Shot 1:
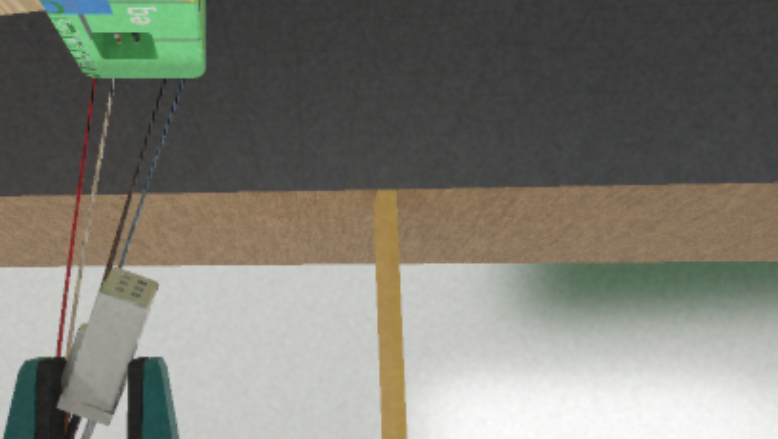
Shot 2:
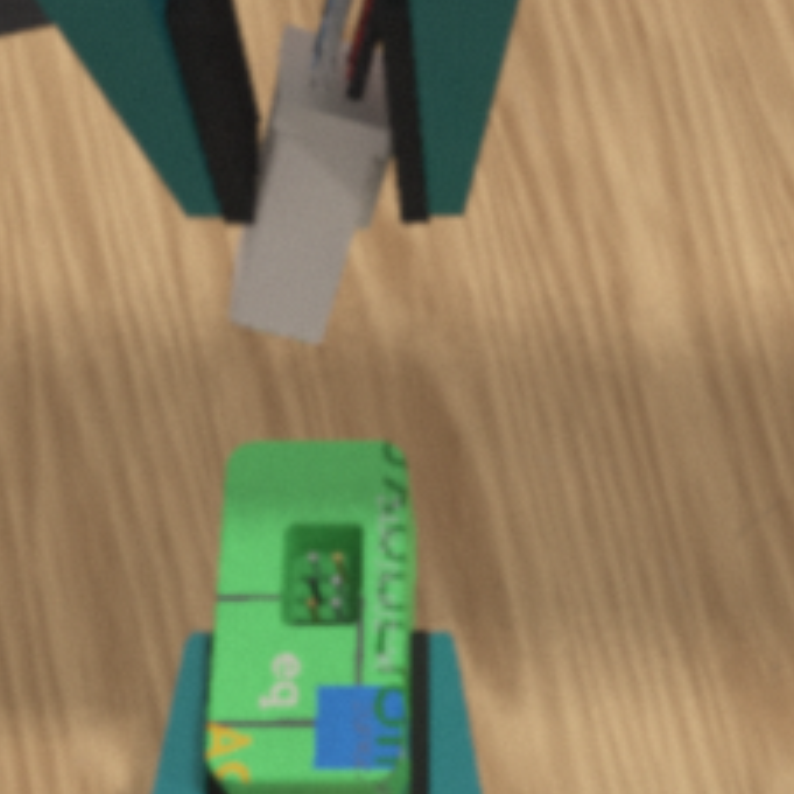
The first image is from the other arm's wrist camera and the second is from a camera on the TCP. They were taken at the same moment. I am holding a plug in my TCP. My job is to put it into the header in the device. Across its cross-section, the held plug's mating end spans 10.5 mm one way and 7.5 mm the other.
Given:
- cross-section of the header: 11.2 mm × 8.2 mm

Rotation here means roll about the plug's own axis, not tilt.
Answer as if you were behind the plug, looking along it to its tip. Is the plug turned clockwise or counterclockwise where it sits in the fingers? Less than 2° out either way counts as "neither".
Counterclockwise

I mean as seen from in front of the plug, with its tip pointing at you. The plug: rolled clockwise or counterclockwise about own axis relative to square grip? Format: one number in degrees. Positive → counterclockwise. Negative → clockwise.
-4

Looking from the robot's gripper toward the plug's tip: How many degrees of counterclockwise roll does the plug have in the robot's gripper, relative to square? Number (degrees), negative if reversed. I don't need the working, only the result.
+4

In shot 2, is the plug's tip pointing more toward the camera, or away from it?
Away

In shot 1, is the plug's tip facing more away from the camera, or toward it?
Toward

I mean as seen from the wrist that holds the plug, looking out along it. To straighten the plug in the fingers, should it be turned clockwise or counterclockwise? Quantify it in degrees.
4° clockwise
